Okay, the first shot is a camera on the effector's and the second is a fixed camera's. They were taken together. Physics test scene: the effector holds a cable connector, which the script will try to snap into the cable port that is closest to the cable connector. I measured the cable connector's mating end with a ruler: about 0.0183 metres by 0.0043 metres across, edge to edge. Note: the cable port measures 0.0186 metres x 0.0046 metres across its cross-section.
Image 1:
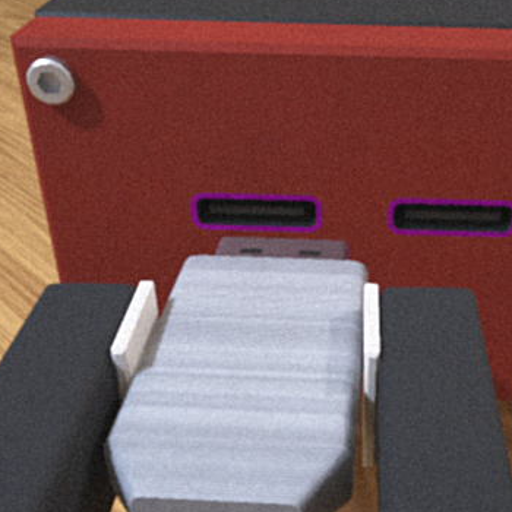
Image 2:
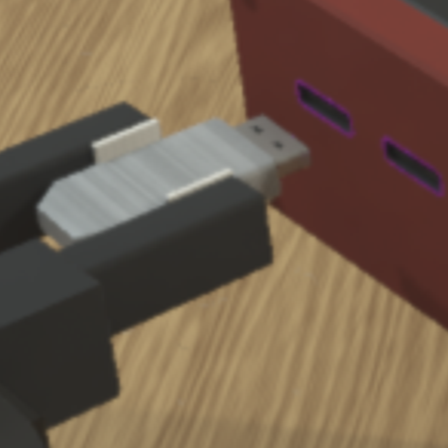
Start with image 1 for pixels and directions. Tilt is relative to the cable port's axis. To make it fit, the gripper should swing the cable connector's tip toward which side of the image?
Left
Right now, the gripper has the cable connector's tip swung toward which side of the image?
Right
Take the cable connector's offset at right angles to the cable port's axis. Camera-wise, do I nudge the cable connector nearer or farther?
farther
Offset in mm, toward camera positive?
1.3 mm
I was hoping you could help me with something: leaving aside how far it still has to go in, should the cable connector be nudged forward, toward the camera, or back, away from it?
back
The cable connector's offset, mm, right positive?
5.2 mm
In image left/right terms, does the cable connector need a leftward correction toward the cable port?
Yes
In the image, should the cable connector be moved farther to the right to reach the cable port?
No
